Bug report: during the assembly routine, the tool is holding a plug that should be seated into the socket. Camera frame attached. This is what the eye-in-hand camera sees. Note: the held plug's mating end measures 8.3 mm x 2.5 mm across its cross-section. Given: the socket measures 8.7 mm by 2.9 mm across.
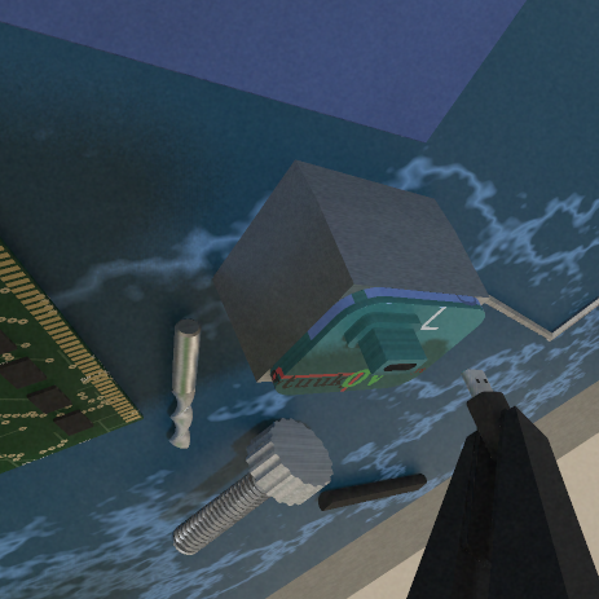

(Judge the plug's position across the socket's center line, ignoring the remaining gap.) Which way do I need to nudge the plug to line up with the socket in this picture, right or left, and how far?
Left, 13.8 mm
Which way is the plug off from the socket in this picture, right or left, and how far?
Right, 13.8 mm
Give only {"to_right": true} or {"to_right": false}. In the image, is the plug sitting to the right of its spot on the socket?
{"to_right": true}
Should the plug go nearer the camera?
Yes
